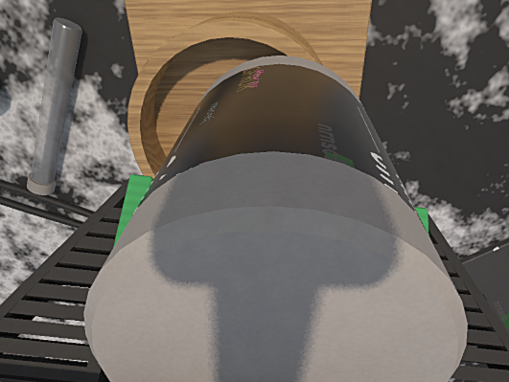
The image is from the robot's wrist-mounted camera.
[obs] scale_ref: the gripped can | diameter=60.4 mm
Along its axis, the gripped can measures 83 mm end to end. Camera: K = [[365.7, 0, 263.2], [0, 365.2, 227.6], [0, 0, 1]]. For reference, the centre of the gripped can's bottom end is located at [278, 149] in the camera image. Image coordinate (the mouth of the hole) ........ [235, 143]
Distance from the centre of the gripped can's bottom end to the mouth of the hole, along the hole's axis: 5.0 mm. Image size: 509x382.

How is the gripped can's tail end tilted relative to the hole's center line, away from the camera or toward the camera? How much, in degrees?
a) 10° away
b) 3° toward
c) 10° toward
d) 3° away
d
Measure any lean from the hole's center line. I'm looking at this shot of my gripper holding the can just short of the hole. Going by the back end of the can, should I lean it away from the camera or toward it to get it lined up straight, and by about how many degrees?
Toward the camera, 3°
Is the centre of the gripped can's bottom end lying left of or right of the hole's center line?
right
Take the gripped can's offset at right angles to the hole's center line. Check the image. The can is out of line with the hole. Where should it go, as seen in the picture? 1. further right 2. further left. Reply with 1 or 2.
2
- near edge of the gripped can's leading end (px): [296, 62]
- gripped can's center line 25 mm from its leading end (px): [277, 186]
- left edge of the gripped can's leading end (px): [196, 135]
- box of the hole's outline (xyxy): [140, 38, 330, 222]
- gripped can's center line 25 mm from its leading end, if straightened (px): [278, 182]
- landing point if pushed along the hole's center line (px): [278, 144]
